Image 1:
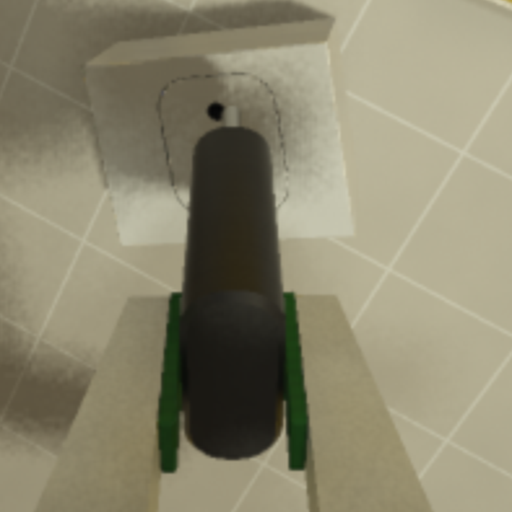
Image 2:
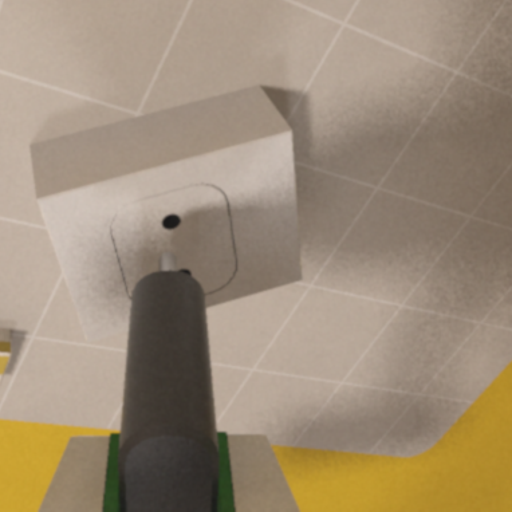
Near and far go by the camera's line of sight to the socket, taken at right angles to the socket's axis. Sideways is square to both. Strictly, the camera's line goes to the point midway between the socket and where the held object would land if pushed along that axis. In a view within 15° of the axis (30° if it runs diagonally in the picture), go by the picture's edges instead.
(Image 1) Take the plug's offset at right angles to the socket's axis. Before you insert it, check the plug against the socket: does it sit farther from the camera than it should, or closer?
Closer

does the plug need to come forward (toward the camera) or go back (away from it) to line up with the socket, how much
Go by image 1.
back, 6.2 mm

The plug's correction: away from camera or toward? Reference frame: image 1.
Away from the camera.

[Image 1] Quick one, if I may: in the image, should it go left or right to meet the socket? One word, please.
left

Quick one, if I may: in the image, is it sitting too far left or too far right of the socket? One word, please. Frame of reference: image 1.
right

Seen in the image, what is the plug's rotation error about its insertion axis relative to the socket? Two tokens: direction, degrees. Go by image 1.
clockwise 11

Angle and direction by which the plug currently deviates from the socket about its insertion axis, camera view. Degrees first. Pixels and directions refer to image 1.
11° clockwise

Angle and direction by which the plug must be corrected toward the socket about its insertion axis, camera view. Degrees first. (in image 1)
11° counterclockwise

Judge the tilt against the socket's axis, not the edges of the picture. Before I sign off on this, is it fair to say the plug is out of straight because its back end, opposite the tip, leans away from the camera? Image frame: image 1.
Yes

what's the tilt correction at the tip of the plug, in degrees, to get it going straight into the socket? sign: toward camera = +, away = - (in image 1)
-3°

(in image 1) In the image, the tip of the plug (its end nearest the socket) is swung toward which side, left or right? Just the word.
left

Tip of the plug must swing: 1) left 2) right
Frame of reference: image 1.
2

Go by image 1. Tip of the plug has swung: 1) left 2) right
1
